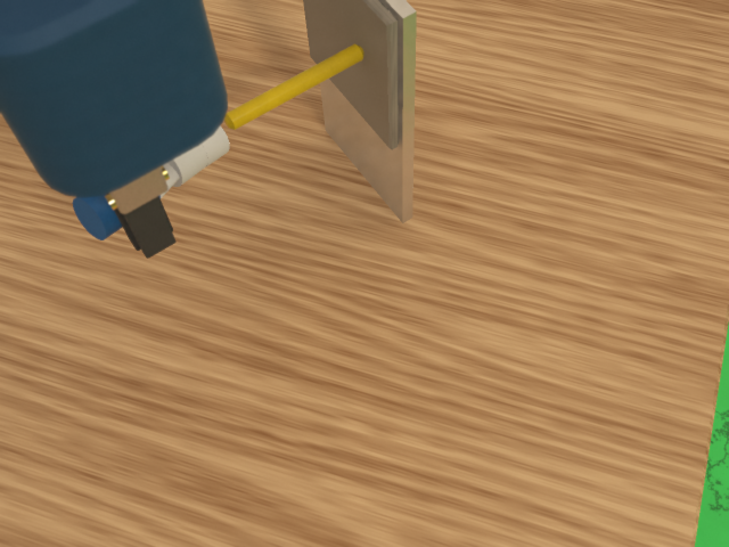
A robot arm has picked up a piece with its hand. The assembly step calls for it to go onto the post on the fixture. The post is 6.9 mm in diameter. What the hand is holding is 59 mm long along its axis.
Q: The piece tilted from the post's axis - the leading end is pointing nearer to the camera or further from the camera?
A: further
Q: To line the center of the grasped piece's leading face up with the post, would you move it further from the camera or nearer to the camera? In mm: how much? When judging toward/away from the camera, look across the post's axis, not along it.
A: further, 2.2 mm
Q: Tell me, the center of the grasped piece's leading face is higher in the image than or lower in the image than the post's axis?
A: lower
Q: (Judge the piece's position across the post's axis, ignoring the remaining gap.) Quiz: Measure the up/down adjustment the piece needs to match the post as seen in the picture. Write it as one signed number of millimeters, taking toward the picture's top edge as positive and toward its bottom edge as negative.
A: +1.9 mm
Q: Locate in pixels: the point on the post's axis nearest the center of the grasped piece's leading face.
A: (212, 131)
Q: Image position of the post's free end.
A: (226, 123)
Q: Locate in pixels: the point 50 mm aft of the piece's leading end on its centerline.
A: (109, 206)
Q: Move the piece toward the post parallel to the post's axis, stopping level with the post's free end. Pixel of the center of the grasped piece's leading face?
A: (230, 127)
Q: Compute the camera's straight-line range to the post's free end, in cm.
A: 35.0 cm
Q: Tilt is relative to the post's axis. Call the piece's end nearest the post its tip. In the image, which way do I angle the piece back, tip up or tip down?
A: Tip down
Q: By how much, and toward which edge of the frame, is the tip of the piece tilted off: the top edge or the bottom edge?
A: 4° toward the top edge
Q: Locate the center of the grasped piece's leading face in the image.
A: (215, 135)
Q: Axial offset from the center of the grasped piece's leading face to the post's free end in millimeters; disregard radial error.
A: 6.2 mm
